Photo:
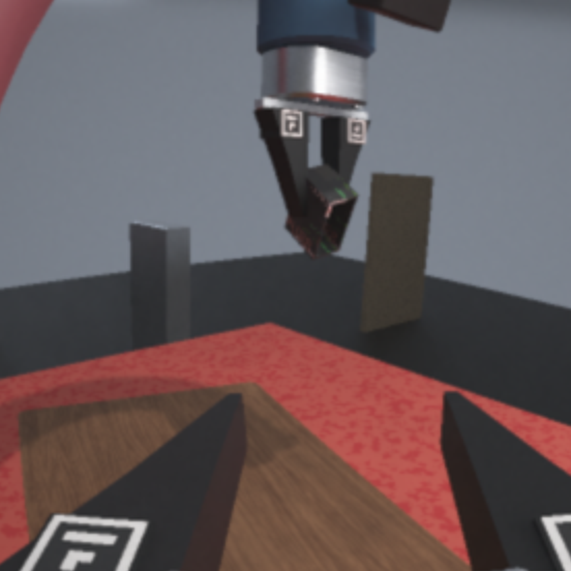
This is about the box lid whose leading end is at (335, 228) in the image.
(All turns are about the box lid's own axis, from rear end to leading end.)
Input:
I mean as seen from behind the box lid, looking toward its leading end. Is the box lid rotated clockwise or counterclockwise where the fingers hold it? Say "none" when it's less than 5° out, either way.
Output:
clockwise
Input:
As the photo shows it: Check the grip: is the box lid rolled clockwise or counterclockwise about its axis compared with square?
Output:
counterclockwise
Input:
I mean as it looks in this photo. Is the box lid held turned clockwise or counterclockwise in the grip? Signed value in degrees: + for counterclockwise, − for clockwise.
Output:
14
